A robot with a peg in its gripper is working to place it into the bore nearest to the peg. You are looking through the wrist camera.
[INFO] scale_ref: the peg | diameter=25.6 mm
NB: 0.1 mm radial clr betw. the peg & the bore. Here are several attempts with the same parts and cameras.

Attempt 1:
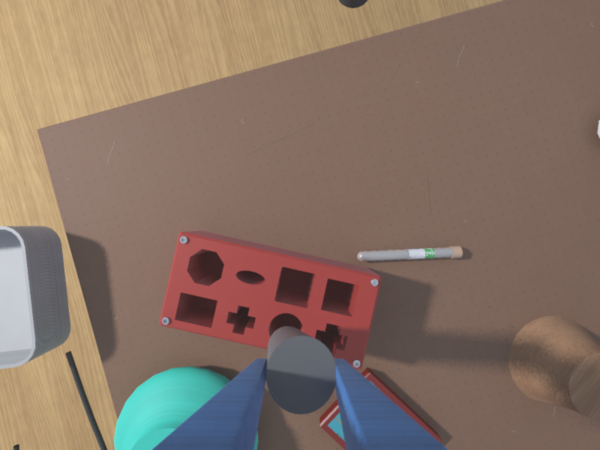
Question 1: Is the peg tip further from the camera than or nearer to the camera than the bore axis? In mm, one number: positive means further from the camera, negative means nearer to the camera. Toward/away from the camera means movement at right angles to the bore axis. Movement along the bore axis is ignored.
+0.4
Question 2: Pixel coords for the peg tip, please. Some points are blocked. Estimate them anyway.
(287, 346)

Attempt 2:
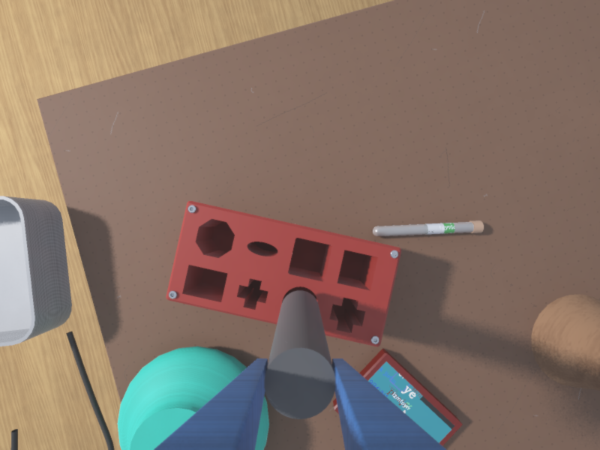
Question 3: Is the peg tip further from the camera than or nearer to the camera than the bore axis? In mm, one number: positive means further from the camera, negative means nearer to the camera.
0.0
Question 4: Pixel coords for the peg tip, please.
(299, 309)

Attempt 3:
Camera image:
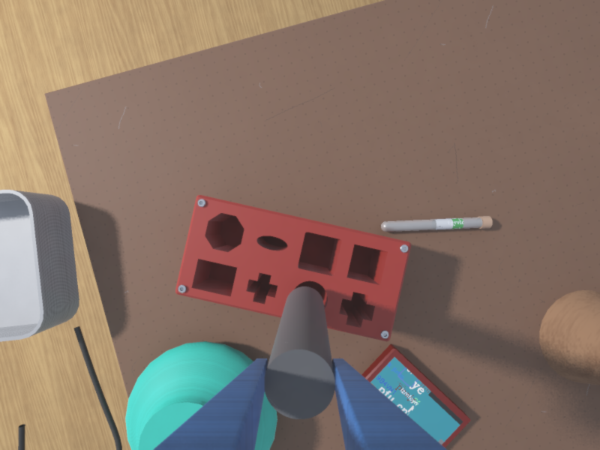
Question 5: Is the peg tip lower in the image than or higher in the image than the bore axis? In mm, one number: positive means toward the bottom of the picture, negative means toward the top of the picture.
+1.3
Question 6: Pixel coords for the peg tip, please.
(304, 305)

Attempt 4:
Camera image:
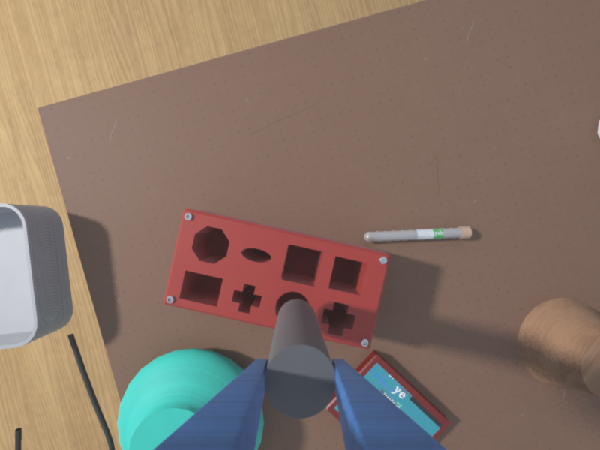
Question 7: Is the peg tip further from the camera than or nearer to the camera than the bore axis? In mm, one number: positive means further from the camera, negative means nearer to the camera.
+0.3
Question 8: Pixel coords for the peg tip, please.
(296, 318)

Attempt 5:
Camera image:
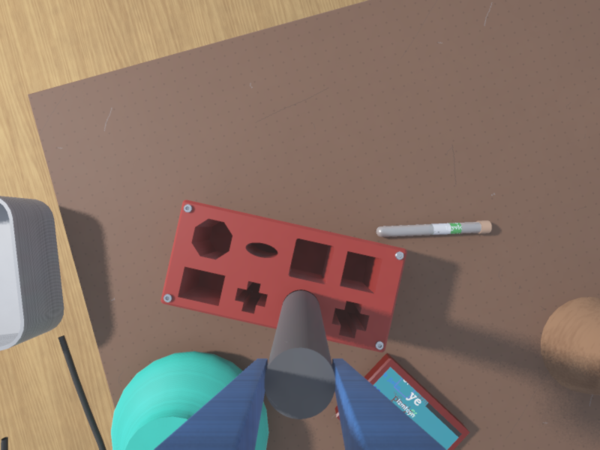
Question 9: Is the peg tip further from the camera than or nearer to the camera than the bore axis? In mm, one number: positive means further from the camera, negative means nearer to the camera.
0.0
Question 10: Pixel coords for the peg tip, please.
(300, 309)

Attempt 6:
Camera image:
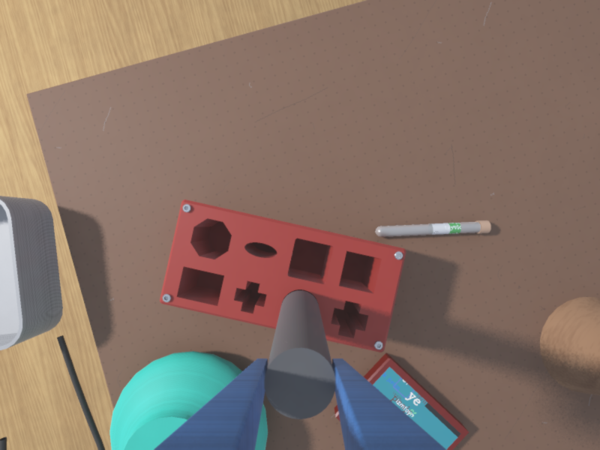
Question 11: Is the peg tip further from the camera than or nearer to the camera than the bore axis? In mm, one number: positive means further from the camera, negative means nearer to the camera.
0.0
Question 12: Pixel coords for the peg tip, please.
(299, 309)
